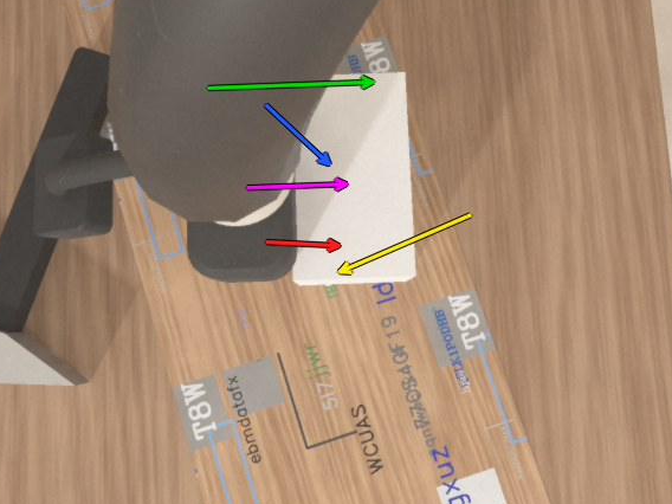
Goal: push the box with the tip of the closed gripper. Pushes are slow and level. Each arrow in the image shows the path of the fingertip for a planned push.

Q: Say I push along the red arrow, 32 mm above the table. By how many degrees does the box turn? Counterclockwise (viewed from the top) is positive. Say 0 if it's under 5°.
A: 22

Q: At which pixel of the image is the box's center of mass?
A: (349, 184)

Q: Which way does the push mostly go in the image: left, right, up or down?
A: right
